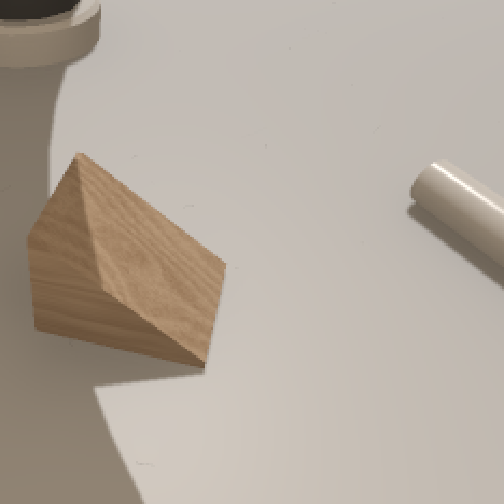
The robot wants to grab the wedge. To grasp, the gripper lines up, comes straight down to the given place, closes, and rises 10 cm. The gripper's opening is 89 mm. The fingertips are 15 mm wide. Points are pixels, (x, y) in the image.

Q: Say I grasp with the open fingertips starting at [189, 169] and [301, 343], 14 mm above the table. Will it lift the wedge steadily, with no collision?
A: No
